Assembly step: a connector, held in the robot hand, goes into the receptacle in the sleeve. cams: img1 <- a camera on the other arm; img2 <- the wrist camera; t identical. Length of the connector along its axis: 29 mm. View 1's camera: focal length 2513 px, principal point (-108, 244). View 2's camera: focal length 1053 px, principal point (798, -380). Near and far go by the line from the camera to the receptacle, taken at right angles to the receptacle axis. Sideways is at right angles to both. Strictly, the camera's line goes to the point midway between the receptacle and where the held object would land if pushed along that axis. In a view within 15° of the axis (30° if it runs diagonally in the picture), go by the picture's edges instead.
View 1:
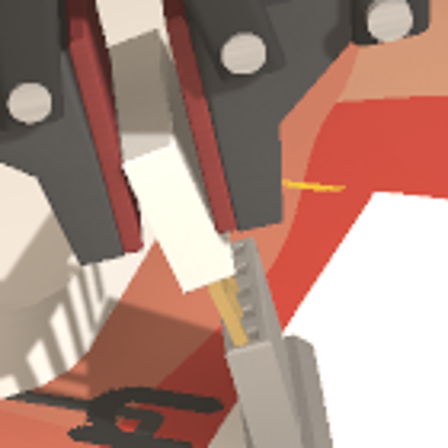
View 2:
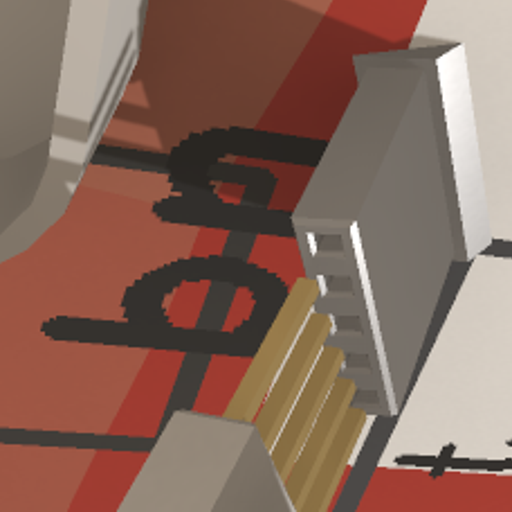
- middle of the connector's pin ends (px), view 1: (232, 290)
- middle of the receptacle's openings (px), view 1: (239, 292)
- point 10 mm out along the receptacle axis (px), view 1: (217, 219)
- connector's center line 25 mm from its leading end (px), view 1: (152, 121)
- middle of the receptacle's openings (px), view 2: (345, 326)
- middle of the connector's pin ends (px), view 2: (334, 351)
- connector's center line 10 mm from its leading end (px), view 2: (266, 492)
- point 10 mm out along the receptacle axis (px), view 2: (290, 458)
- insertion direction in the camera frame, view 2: [0.03, -0.41, 0.91]
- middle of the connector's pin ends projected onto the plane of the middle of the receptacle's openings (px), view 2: (341, 336)
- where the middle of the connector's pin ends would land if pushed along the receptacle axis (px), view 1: (235, 299)
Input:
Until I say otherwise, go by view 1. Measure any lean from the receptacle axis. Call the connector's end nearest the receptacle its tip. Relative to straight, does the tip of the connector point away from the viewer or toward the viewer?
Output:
away
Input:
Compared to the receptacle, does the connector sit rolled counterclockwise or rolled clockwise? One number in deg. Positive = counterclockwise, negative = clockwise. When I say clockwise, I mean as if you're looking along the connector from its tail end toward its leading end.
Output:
0
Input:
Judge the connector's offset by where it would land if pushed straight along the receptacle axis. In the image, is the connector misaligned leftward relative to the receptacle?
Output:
Yes
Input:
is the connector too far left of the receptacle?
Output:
yes
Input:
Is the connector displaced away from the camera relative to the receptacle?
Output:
No
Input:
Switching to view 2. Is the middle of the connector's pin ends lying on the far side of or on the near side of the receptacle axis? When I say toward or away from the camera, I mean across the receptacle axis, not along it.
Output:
far side
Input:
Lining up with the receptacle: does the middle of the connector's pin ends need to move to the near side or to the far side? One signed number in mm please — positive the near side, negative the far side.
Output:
1.6
